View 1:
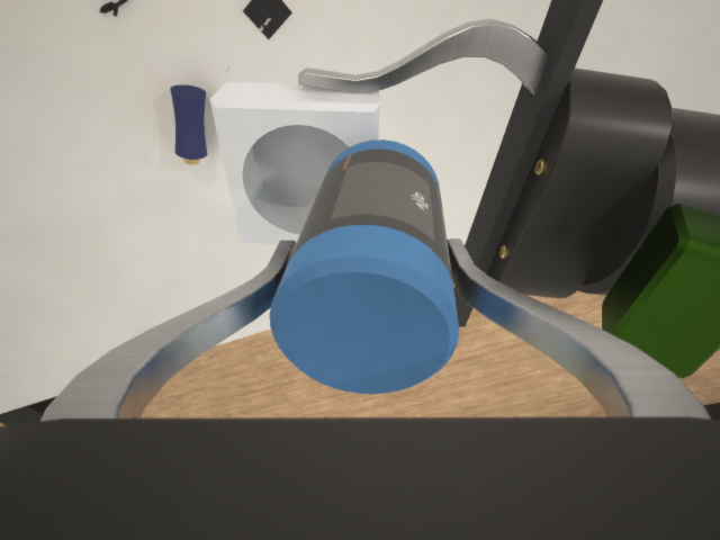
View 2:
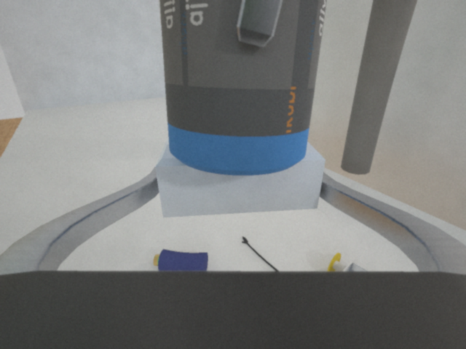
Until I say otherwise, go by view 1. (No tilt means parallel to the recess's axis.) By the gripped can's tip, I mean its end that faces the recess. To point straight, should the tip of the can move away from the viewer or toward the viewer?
toward
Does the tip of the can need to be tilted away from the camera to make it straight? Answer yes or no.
no
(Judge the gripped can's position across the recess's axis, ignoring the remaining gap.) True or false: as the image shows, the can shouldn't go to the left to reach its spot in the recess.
False
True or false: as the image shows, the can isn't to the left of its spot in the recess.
True
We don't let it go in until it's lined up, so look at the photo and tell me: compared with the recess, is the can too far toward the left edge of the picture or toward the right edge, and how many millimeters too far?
Toward the right edge, 26.0 mm
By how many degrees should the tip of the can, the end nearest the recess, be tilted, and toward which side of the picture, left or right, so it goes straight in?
5° to the left
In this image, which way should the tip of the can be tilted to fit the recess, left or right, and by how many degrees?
Left, 5 degrees
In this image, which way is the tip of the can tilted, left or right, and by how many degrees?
Right, 5 degrees
